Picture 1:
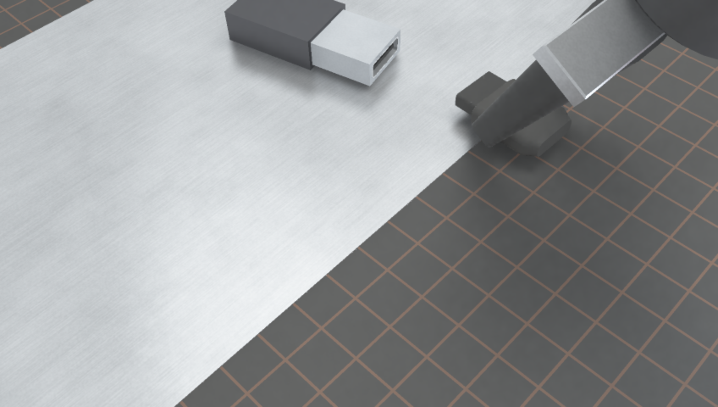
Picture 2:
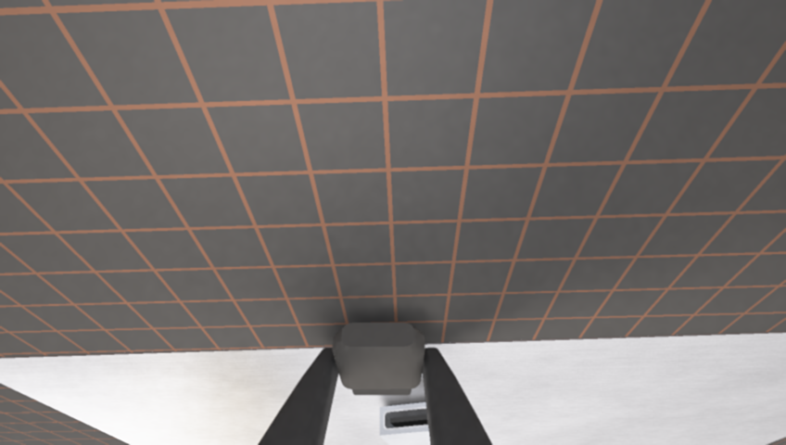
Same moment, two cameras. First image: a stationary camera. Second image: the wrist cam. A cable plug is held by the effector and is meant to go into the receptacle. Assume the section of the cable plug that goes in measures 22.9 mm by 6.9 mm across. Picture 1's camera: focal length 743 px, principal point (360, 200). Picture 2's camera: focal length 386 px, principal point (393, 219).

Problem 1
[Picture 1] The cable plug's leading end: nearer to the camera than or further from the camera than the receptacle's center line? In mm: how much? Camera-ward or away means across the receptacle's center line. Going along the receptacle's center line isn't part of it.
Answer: 0 mm

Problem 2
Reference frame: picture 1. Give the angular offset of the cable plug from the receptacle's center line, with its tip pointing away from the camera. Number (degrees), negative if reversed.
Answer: 11

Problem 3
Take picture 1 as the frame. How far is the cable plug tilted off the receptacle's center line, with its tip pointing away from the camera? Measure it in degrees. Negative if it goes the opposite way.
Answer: 11

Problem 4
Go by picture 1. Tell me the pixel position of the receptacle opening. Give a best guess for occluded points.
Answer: (385, 57)

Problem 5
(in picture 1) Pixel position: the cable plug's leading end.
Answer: (472, 88)

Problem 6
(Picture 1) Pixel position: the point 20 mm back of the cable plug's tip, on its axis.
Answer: (508, 110)

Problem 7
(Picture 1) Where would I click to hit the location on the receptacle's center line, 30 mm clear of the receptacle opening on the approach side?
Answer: (444, 78)

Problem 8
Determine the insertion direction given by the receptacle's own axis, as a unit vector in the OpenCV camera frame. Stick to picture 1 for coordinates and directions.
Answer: [-0.86, -0.38, 0.34]

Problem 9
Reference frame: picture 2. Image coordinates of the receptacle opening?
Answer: (408, 418)

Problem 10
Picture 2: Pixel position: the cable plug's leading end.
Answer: (382, 386)

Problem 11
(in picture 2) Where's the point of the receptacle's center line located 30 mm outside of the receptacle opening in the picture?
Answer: (391, 397)

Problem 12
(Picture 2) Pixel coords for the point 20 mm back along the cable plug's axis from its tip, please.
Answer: (380, 365)

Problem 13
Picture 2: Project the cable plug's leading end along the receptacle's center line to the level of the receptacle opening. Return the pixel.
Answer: (408, 418)

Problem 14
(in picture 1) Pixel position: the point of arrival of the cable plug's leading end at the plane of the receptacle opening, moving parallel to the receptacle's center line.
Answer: (385, 57)
